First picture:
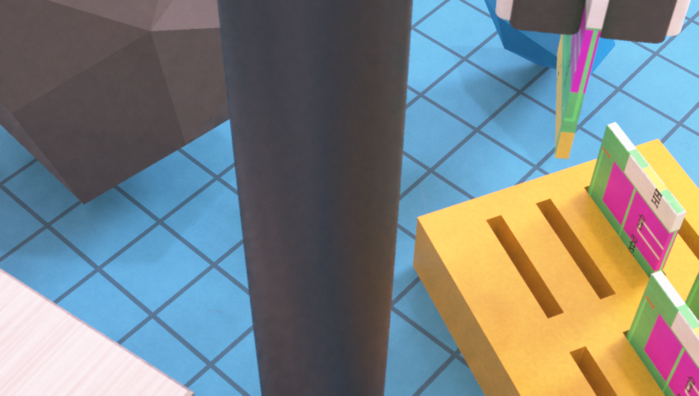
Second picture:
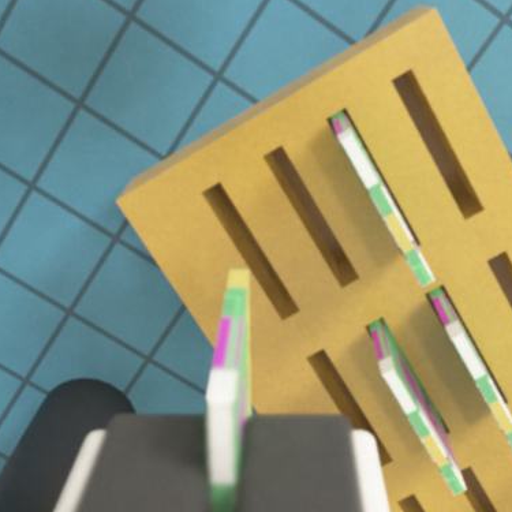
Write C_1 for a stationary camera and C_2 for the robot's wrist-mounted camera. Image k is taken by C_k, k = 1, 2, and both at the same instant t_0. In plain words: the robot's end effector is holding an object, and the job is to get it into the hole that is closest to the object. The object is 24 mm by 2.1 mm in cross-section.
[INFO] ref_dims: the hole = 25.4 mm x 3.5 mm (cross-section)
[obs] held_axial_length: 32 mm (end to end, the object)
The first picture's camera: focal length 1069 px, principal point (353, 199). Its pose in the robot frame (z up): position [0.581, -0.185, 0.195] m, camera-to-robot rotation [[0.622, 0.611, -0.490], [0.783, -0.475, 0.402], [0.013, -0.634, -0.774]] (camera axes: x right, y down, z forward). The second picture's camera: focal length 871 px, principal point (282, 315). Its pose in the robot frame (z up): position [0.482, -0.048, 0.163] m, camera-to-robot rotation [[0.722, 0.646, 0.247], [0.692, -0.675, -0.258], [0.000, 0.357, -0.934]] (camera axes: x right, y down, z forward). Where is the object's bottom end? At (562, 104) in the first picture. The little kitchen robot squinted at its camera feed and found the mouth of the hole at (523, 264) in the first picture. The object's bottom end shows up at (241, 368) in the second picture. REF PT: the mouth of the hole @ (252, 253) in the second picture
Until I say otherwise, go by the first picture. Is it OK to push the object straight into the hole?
Not yet. Roll the object 31° counterclockwise, as seen from its back end. Then push it straight in.
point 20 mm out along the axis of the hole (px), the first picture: (538, 199)
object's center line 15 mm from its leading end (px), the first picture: (578, 34)
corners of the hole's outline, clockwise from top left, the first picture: (485, 219), (501, 214), (564, 312), (547, 318)
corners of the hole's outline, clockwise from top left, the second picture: (201, 192), (219, 181), (300, 311), (282, 320)
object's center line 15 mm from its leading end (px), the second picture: (234, 431)
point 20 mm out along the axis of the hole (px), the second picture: (247, 294)
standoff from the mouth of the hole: 44.7 mm
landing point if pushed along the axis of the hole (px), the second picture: (253, 255)
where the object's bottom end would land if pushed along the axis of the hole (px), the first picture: (524, 266)

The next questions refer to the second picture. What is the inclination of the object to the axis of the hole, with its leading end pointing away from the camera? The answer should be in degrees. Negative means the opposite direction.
0
